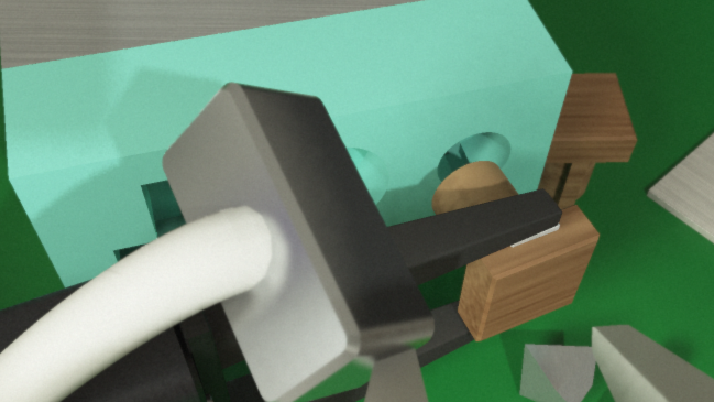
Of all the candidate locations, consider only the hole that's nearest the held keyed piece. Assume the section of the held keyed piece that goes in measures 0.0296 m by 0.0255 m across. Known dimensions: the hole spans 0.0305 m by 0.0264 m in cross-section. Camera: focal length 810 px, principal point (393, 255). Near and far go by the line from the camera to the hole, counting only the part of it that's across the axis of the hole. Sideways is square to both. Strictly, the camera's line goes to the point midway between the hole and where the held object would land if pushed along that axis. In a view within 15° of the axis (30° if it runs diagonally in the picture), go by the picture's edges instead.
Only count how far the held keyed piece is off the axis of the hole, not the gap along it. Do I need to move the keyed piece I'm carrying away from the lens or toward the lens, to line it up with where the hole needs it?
I need to move it away from the lens.

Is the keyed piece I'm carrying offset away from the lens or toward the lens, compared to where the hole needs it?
It's offset toward the lens.

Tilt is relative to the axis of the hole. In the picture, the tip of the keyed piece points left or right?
left

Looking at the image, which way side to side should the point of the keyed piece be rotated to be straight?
Right

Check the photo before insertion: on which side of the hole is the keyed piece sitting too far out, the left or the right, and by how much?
The left, 6.5 mm

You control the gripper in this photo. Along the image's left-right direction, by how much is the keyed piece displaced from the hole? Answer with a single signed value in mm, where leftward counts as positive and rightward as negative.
+6.5 mm

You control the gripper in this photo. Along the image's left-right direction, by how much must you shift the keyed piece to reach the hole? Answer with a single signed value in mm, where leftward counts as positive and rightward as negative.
-6.5 mm
